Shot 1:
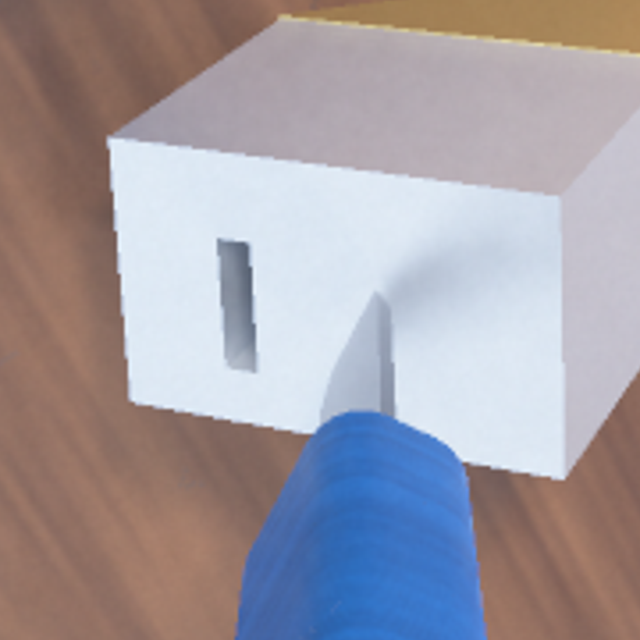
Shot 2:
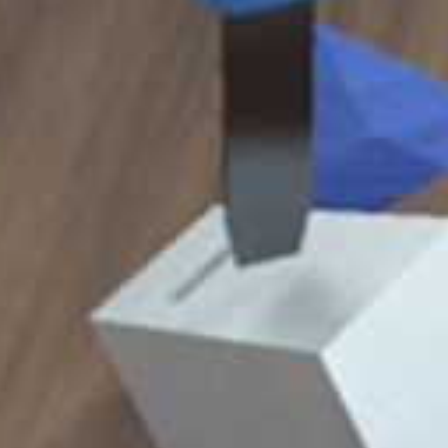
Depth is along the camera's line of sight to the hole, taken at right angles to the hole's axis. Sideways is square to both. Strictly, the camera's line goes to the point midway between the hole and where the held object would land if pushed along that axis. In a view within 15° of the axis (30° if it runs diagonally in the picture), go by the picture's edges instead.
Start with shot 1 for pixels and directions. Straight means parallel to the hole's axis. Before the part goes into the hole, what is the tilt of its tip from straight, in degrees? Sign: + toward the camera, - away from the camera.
-22.3°

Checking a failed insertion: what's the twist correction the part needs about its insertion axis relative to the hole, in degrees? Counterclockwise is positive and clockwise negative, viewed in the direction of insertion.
27.5°

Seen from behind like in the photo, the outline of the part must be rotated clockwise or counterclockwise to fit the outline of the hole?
counterclockwise

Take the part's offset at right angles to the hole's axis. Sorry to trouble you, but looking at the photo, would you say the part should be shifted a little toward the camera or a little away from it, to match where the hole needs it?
away

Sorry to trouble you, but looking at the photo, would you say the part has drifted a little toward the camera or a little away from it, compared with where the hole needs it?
toward

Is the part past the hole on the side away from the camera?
No

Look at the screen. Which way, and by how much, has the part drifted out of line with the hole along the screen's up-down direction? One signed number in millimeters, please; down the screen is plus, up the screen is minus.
+10.5 mm
